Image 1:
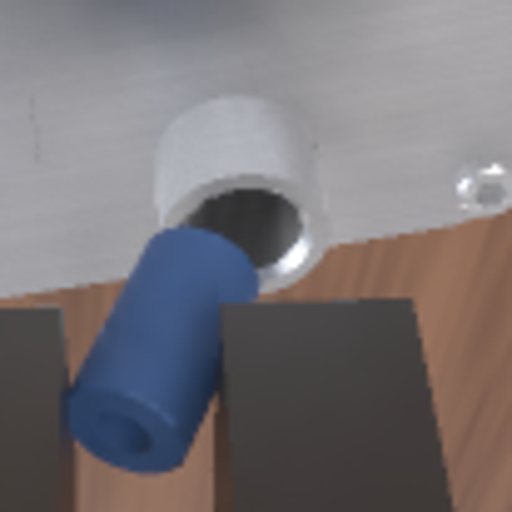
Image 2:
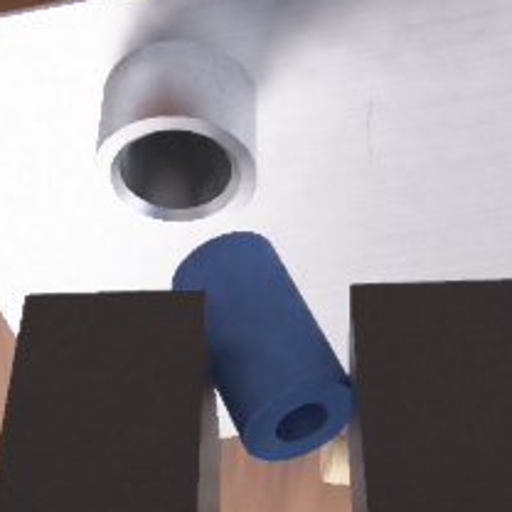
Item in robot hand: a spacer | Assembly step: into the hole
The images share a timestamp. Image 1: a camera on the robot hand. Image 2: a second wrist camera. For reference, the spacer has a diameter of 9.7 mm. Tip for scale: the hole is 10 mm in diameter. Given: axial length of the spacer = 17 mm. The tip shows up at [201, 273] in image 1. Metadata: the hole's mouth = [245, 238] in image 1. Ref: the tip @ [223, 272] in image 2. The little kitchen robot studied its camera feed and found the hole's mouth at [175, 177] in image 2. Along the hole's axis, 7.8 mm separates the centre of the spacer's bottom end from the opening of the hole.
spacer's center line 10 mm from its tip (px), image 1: [156, 365]
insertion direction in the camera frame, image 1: [-0.01, -0.67, 0.75]
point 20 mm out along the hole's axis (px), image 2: [164, 360]
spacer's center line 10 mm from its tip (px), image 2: [268, 358]
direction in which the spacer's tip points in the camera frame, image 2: [-0.39, -0.63, 0.67]
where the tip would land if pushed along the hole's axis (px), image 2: [225, 207]
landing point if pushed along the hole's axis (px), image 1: [196, 204]

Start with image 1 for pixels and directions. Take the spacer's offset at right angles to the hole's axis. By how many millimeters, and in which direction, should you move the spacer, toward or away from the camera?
4.4 mm away from the camera

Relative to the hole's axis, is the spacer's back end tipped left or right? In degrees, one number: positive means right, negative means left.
-22

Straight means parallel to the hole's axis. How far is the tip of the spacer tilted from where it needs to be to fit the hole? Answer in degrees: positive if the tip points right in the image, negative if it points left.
+22°
